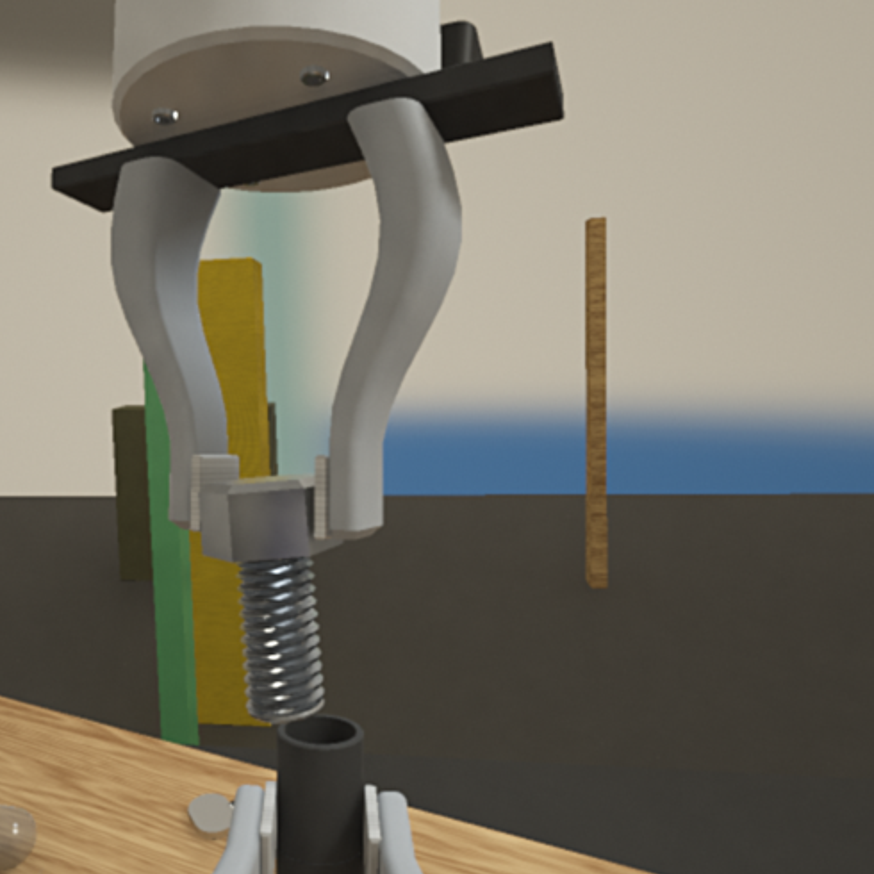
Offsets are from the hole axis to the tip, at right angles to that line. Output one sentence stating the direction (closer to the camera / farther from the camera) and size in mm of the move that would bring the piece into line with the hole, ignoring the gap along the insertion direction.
Move it 19.0 mm farther from the camera.
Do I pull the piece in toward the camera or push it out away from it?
Push it out away from the camera, 19.0 mm.
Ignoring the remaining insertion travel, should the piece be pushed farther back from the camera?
Yes.
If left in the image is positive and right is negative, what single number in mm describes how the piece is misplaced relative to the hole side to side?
+7.3 mm
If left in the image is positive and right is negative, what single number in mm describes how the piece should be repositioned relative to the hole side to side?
-7.3 mm
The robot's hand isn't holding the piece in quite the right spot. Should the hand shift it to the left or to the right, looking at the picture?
It should shift it to the right.
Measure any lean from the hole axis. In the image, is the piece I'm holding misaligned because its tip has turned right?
Yes
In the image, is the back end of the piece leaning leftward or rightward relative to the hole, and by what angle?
Leftward, 5°
